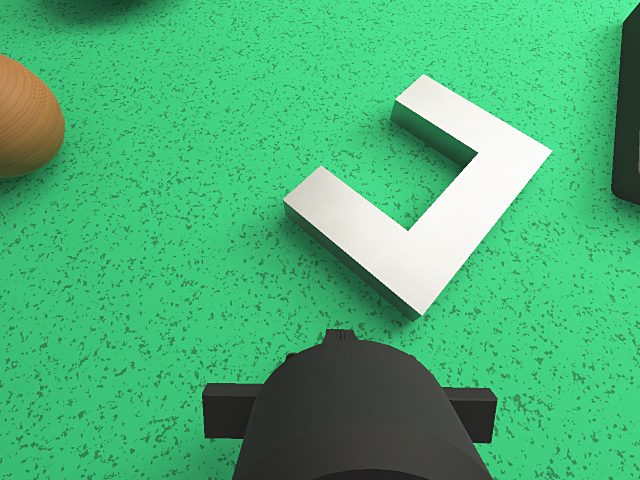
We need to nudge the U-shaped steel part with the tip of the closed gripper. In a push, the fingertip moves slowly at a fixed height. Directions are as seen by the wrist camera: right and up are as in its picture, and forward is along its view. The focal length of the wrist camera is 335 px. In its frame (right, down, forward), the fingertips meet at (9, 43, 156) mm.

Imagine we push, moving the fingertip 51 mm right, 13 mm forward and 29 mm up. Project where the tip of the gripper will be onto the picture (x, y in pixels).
(438, 268)

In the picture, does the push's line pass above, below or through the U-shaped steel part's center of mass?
Below it

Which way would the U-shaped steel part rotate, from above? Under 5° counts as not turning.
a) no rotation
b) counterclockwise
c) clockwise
b

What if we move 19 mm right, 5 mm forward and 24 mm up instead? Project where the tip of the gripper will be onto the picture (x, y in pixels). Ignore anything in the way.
(377, 280)

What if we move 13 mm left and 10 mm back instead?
(310, 339)

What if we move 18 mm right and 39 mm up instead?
(377, 249)
